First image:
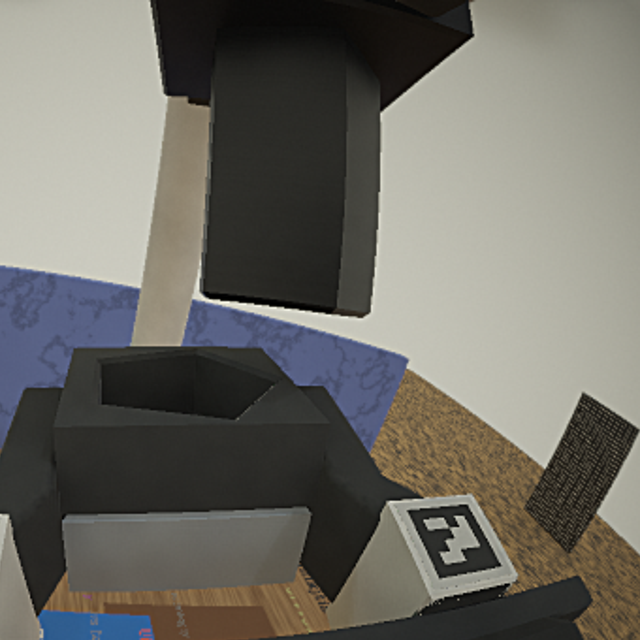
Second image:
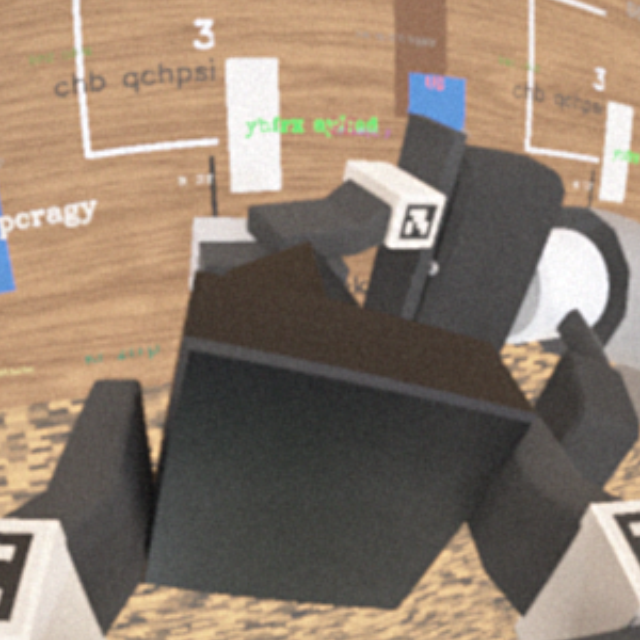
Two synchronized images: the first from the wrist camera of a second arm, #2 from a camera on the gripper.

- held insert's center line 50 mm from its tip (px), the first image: (290,58)
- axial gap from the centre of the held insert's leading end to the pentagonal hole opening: 13.9 mm
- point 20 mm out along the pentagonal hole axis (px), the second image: (284,373)
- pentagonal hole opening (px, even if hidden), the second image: (269,331)
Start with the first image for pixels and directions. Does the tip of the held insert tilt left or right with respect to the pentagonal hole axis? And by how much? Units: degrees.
left, 2°
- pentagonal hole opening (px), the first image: (181,377)
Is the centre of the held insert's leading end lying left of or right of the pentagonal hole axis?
right
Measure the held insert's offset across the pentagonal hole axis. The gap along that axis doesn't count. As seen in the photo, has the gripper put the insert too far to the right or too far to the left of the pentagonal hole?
It has put it too far to the right.
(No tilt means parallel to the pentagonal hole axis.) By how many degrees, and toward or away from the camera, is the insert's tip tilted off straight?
10 degrees, toward the camera.
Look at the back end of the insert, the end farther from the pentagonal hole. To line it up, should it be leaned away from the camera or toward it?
Toward it
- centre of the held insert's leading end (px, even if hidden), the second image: (287,303)
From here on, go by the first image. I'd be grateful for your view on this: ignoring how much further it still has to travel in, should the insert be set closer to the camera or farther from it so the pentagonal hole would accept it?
closer
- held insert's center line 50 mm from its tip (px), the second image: (307,429)
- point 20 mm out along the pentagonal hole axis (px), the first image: (184,269)
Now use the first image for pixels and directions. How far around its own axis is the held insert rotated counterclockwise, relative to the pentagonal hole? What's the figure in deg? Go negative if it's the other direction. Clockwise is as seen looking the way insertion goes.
-8
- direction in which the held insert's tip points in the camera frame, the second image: [-0.05, -0.65, 0.76]
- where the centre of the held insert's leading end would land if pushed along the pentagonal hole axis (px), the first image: (272,376)
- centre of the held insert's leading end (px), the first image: (279,306)
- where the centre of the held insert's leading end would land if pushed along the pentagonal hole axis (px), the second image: (276,277)
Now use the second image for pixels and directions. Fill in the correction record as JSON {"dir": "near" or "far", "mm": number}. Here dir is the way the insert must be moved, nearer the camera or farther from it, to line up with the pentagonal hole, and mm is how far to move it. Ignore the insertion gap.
{"dir": "far", "mm": 16.4}
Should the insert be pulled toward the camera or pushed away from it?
pushed
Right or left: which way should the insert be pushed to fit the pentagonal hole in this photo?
It should be pushed to the left.
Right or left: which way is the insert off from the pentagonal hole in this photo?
It's off to the right.
